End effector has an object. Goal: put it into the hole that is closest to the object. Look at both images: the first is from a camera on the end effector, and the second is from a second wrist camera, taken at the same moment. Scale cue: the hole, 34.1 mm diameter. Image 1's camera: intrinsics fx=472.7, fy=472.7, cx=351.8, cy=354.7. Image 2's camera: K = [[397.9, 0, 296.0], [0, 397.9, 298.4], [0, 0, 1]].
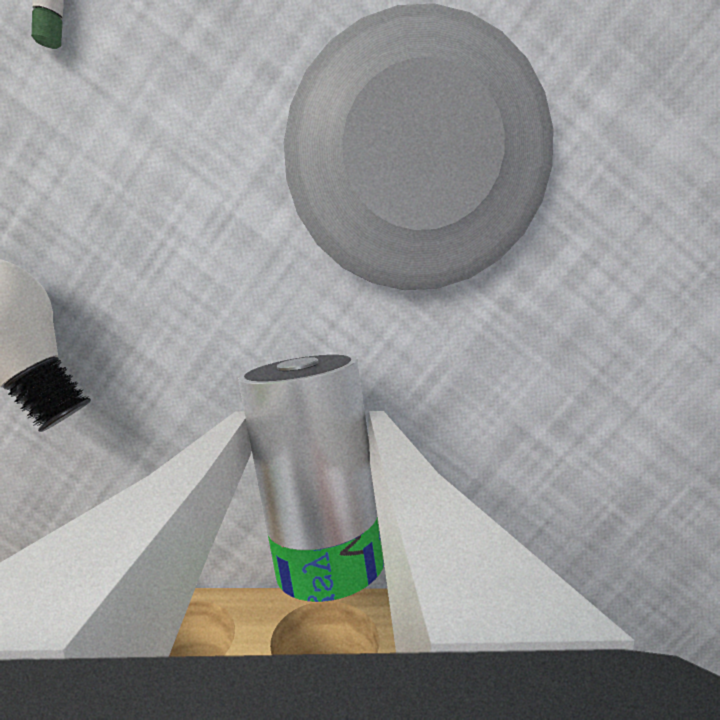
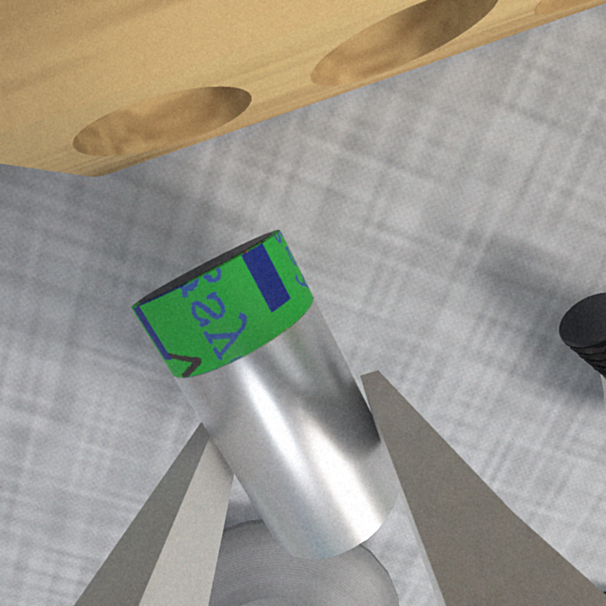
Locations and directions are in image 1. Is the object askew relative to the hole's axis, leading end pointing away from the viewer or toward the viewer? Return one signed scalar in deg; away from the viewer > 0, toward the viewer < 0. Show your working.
Leading end at (330, 564)
50 mm back along its center line: (304, 404)
If it were straight, that would be at (330, 403)
The difference has a component of 0.9 px away from the viewer
At about 1.02 px/mm, that's 0.9 / 1.02 = 0.9 mm
Its back end leans asin(0.9 / 50) = 1° that way, so its leading end points toward the viewer
Answer: -1
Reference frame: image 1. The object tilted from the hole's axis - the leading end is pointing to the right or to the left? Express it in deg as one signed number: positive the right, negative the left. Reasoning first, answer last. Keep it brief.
Leading end at (330, 564)
50 mm back along its center line: (304, 404)
If it were straight, that would be at (330, 403)
The difference has a component of 26.2 px to the left
At about 3.58 px/mm, that's 26.2 / 3.58 = 7.3 mm
Its back end leans asin(7.3 / 50) = 8° that way, so its leading end points to the right
Answer: 8
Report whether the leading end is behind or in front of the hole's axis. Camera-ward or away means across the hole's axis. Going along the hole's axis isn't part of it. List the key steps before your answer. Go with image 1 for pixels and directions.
Image 1: leading end at (330, 564), hole at (325, 639)
Image 2: leading end at (206, 265), hole at (167, 125)
Let g be the gap along the axis, d the offset away from image 1's camera, and s the offset to the right in image 1
s ≈ 1.8 mm
In image 1 it looks 19.0 mm out along the axis: 0.75 g + 0.66 d = 19.0
In image 2 it looks 26.2 mm out along the axis: 0.97 g + 0.24 d + 0.06 s = 26.2
Solving: g = 27.5 mm, d = -2.5 mm
Answer: in front
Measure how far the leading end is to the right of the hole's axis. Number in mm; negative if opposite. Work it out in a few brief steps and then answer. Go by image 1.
Leading end at (330, 564), hole at (325, 639)
Gap along the axis ≈ 27.4 mm
Pushed straight in, it lands at (331, 644)
Its miss has a component of 5.8 px to the right
Scale that way ≈ 3.21 px/mm
Offset = 5.8 / 3.21 = 1.8 mm
Answer: 1.8
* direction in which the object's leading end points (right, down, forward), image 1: [0.14, 0.97, 0.17]
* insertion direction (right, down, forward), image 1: [-0.01, 0.98, 0.18]
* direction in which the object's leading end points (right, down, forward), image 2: [-0.44, -0.87, -0.23]
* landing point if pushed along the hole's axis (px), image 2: (154, 126)
